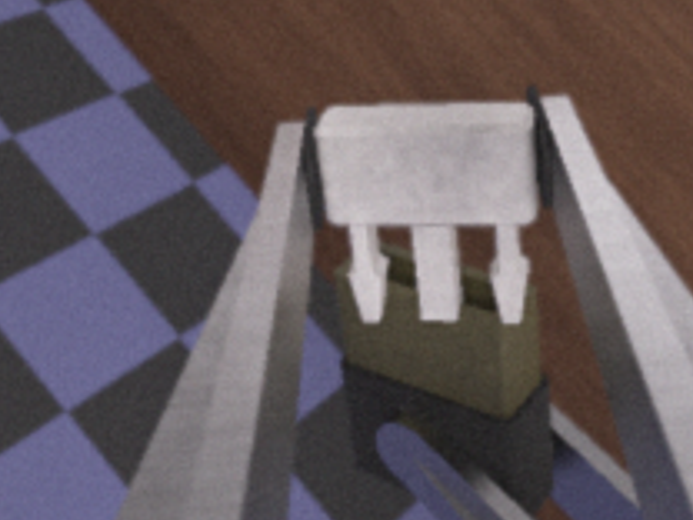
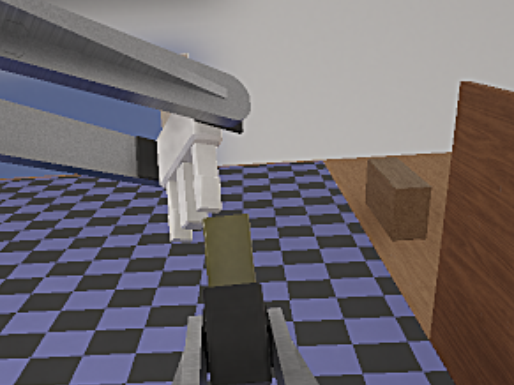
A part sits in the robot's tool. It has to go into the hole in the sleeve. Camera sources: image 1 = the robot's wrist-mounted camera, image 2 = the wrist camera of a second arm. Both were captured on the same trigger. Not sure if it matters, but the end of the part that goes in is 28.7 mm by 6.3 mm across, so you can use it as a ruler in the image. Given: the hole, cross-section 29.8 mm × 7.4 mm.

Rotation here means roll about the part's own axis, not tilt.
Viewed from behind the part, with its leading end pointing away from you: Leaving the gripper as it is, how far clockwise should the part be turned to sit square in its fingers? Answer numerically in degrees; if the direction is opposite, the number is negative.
-10.7
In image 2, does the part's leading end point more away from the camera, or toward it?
toward
